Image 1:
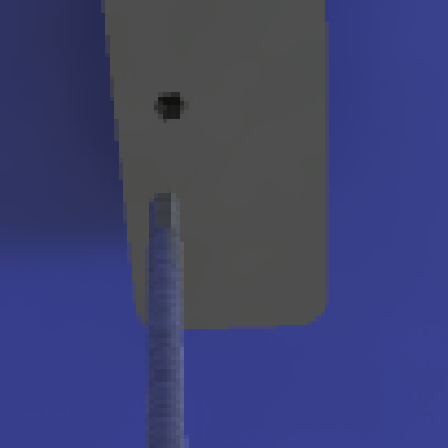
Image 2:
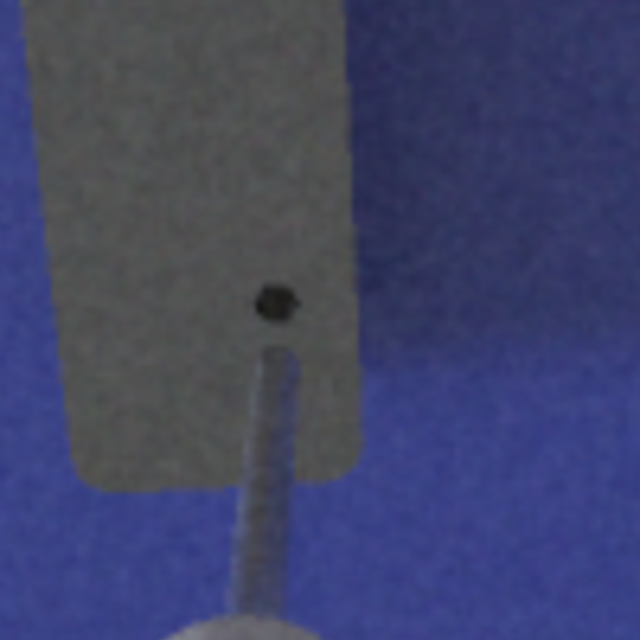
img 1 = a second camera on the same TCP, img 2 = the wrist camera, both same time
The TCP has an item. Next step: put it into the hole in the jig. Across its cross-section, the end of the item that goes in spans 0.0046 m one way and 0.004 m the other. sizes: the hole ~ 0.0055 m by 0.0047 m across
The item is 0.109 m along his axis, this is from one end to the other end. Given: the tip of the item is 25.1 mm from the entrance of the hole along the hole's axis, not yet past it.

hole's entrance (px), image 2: (276, 304)
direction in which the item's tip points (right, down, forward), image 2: [0.01, -0.44, 0.90]
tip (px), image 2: (277, 363)
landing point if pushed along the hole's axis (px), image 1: (169, 126)
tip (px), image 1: (164, 203)
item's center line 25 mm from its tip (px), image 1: (164, 304)
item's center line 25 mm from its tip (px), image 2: (268, 469)
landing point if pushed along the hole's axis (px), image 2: (278, 273)
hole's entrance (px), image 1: (170, 106)
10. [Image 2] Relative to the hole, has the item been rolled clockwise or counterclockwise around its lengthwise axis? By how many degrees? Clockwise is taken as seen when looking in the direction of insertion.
Hard to tell from this view: probably between 9 deg clockwise and 31 deg counterclockwise. A closer look or another angle would help.
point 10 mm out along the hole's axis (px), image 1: (168, 134)
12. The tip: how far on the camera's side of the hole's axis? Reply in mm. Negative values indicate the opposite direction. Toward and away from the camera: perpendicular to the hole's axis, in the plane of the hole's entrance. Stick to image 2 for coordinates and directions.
3.7
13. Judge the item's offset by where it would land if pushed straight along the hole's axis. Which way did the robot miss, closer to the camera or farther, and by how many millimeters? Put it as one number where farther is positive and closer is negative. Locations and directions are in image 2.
-3.7 mm
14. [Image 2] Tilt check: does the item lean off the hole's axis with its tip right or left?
right
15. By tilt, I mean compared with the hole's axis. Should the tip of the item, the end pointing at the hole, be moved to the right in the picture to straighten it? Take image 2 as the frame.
No
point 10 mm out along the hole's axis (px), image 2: (276, 339)
